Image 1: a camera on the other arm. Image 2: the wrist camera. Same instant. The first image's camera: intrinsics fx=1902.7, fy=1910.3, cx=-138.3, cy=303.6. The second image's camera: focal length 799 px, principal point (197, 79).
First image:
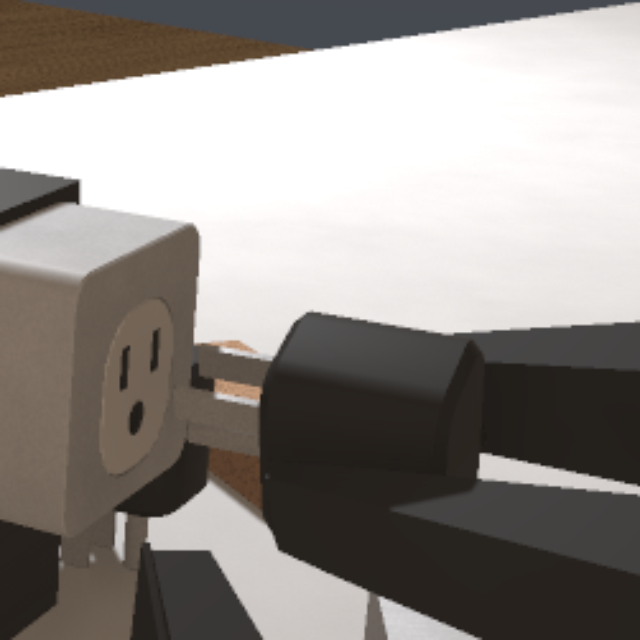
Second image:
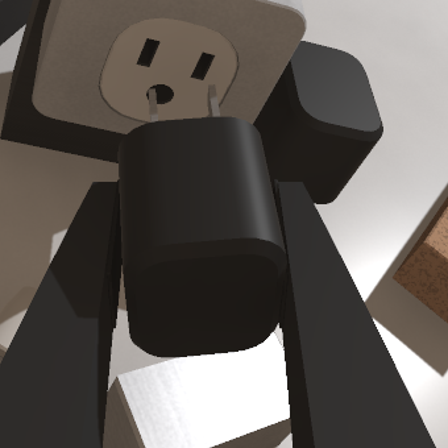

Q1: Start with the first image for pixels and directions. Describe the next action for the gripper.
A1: Tilt the held mains plug's rear end 3.7° nearer to the camera, pivoting on its tip. Roll it 20.0° clockwise, as seen from its rear end. Shift the held mains plug 0.9 mm toward the top of the picture and 4.5 mm nearer to the camera. Then slide it straight in.
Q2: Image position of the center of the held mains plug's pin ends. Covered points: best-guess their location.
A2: (187, 402)
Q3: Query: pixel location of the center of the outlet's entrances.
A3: (138, 386)
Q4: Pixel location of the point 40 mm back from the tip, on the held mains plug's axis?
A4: (413, 447)
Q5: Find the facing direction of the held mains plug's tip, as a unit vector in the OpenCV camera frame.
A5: [-0.87, -0.16, 0.46]
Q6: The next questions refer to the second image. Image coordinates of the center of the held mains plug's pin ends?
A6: (182, 112)
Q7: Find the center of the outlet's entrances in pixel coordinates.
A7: (168, 76)
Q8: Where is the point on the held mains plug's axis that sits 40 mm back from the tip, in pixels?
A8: (201, 268)
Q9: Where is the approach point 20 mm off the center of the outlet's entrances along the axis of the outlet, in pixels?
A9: (169, 141)
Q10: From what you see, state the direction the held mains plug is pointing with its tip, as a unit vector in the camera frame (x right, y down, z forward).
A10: [-0.10, -0.69, 0.72]
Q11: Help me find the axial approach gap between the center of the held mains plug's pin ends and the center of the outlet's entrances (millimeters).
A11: 8.0 mm
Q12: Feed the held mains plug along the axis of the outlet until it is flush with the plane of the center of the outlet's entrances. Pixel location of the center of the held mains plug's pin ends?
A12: (181, 87)
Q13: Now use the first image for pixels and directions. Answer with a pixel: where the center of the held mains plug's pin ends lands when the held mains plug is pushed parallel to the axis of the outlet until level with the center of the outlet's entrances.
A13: (146, 393)
